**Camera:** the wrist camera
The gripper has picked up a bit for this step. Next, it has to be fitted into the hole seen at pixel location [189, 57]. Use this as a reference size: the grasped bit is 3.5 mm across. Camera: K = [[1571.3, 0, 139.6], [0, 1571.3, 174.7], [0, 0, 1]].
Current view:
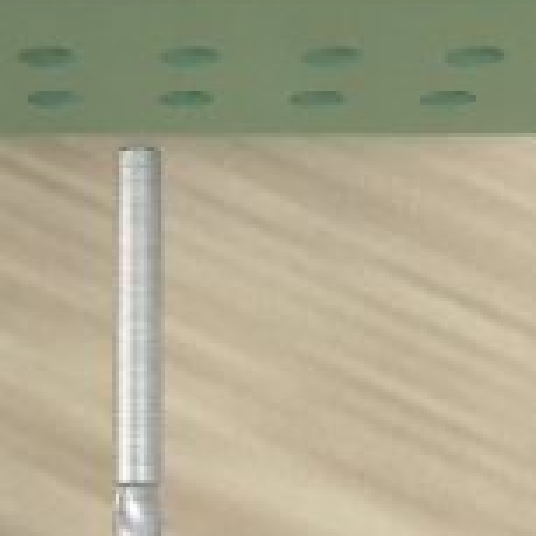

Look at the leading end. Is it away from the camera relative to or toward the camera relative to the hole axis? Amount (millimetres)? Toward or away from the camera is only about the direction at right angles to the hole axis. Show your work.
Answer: Leading end at (137, 150), hole at (189, 57)
Gap along the axis ≈ 7.2 mm
Pushed straight in, it lands at (137, 57)
Its miss has a component of 0.2 px away from the camera
Scale that way ≈ 4.32 px/mm
Offset = 0.2 / 4.32 = 0.0 mm
Answer: 0.0 mm
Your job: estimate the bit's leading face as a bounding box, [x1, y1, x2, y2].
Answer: [113, 144, 161, 157]
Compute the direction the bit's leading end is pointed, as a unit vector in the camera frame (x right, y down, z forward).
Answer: [0.00, -0.97, 0.25]
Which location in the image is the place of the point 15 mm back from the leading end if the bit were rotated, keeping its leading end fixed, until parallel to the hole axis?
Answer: (137, 355)
